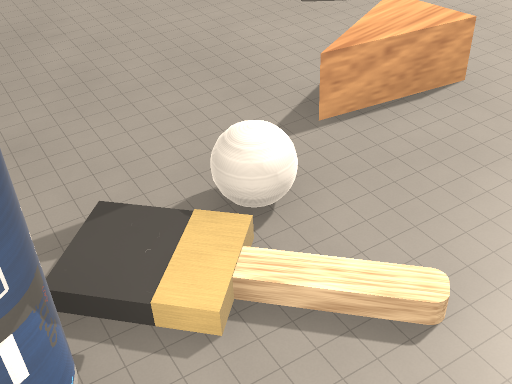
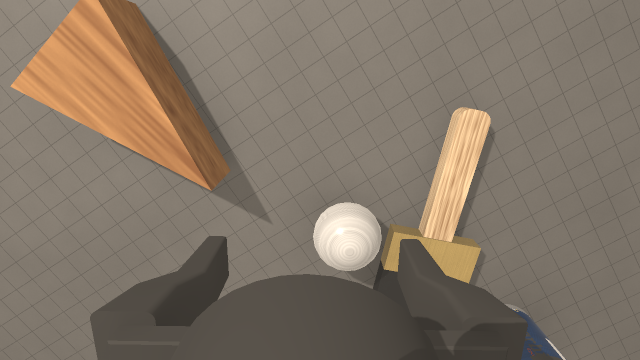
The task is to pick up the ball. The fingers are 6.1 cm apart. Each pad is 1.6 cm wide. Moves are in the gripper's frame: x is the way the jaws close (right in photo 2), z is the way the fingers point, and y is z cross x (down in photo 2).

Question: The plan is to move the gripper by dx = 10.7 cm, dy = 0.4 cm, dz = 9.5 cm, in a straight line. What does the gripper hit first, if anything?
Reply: The paintbrush

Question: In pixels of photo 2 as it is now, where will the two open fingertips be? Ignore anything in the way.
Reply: (443, 190) and (543, 191)
